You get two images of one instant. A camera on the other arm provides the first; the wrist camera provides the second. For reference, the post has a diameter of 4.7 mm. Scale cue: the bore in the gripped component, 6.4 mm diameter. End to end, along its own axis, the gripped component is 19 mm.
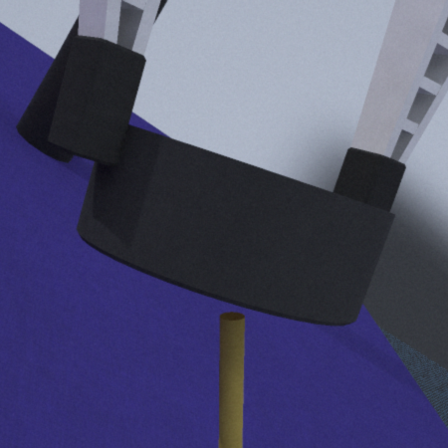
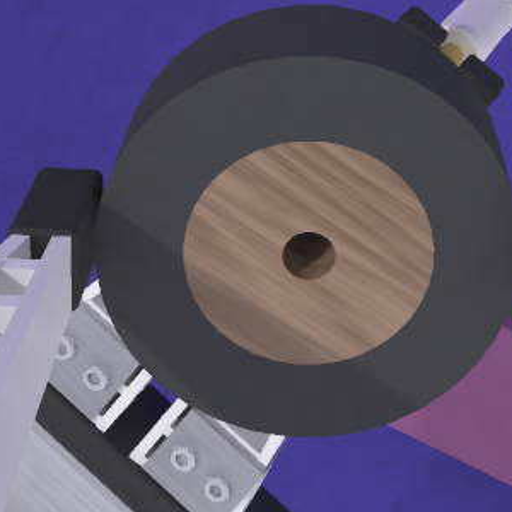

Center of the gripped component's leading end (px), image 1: [218, 275]
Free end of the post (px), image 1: [232, 316]
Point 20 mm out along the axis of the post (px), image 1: [233, 207]
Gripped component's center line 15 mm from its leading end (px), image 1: [244, 192]
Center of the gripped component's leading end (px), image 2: [312, 183]
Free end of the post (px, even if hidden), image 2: [354, 164]
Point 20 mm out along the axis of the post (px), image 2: [303, 222]
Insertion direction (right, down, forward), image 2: [0.30, -0.23, 0.93]
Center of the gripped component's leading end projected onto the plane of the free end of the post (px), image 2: [333, 161]
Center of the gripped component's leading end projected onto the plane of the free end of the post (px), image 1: [217, 319]
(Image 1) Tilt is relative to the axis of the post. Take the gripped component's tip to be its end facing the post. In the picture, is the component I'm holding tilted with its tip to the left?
Yes
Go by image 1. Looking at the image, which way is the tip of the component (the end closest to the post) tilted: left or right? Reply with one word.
left
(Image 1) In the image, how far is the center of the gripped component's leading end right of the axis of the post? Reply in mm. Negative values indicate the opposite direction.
-3
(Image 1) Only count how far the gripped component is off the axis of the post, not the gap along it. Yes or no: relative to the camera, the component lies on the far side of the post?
No
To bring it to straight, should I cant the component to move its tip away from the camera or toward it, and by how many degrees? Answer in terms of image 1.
Tip away from the camera, 8.9°
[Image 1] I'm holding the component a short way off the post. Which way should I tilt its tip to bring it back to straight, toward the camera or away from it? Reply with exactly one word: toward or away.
away
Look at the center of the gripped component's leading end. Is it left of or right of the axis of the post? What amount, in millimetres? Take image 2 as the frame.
Left, 3 mm
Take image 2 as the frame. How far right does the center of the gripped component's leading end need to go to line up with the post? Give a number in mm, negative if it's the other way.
3
